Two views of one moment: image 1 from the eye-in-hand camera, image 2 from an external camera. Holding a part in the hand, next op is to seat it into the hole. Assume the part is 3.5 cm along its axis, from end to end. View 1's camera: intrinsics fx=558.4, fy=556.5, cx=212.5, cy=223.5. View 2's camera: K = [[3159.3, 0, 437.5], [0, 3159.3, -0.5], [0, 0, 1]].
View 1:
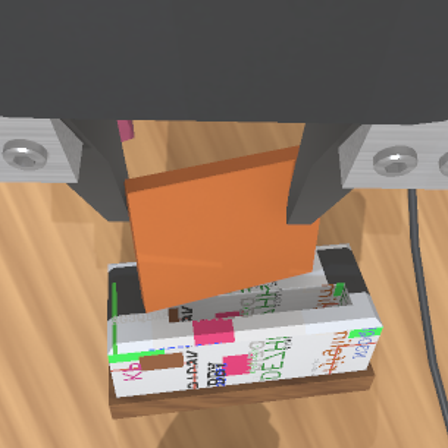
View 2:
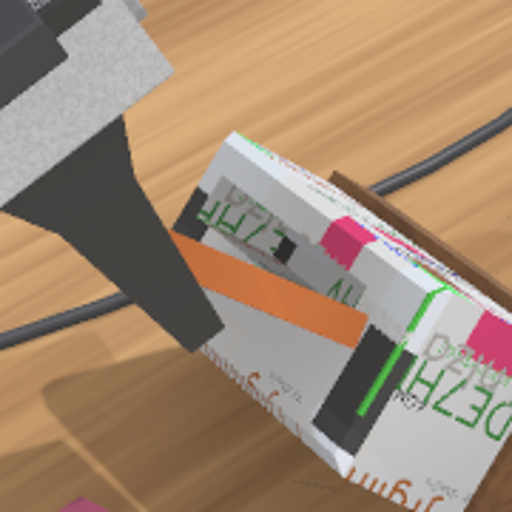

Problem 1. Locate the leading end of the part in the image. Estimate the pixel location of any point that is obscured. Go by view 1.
(228, 285)
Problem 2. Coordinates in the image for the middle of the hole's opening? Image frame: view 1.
(259, 302)
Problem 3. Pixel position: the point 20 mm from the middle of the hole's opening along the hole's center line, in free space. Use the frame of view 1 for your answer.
(267, 245)
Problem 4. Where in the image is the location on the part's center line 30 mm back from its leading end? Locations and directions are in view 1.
(228, 187)
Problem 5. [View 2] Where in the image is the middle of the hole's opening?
(278, 249)
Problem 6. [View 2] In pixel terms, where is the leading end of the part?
(275, 297)
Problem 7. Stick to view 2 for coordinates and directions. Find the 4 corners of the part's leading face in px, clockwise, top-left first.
(200, 248), (370, 315), (355, 350), (187, 280)
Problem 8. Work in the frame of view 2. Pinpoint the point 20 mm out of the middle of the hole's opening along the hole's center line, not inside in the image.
(165, 190)
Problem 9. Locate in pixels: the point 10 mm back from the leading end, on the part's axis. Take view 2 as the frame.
(217, 272)
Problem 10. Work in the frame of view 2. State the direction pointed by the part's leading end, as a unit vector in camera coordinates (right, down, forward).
[0.72, 0.37, 0.58]
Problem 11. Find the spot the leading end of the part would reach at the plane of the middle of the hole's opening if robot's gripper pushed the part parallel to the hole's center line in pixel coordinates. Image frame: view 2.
(281, 300)
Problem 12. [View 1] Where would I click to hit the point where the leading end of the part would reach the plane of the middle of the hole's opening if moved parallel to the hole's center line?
(228, 288)
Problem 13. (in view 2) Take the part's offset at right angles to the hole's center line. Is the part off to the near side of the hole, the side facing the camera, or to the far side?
near
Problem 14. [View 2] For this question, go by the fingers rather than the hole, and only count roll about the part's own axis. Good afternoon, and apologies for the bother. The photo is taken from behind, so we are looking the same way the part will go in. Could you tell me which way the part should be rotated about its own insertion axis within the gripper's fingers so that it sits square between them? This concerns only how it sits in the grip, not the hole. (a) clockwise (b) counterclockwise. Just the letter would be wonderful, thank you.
a
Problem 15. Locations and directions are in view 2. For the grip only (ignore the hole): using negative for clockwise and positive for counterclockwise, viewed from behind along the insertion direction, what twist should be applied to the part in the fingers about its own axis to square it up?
-18°
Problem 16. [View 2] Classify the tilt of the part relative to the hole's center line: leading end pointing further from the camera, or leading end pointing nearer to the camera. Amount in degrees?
Further, 1°
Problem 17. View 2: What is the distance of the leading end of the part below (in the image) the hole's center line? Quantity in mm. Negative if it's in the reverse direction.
5.8
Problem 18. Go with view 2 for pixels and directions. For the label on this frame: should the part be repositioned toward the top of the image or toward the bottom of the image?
Top
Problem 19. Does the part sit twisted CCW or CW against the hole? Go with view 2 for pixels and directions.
It sits twisted 10° CCW.
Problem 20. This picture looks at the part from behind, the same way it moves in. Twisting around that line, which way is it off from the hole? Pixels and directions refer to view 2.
Counterclockwise.
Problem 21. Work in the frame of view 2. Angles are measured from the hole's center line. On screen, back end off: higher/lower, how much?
Lower, 3°
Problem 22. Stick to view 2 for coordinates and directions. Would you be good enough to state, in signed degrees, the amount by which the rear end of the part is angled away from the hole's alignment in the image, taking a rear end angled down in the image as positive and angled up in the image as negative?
+3°
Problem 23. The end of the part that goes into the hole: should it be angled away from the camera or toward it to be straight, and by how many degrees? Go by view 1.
Away from the camera, 3°
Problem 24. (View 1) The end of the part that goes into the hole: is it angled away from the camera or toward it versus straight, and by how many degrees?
Toward the camera, 3°
